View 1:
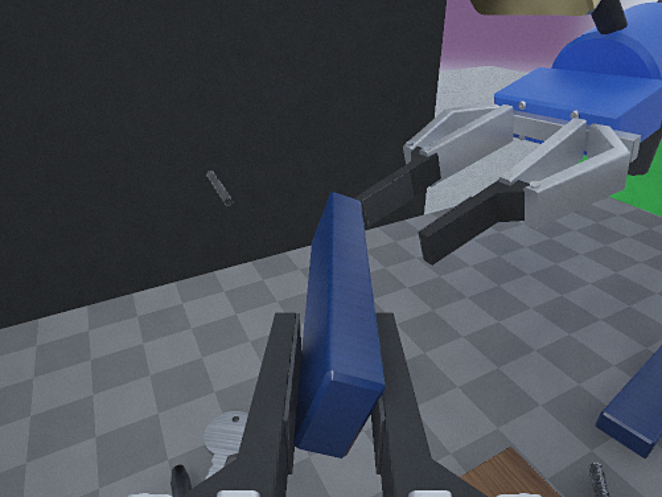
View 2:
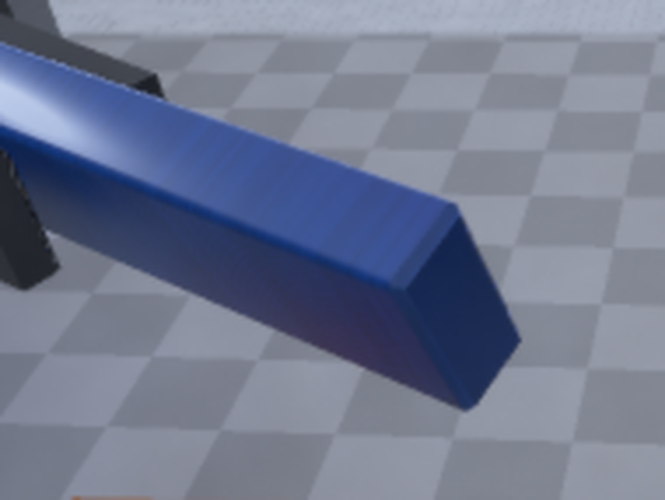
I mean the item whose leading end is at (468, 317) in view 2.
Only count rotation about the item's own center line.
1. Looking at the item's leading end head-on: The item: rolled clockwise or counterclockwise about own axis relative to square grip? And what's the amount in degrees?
19° counterclockwise
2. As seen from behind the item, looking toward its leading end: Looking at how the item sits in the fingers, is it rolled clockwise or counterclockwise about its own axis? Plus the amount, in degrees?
19° clockwise
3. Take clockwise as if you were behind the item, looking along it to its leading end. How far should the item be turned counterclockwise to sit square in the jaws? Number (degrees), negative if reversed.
19
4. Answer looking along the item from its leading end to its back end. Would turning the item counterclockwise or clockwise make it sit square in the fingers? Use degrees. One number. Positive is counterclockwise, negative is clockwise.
-19
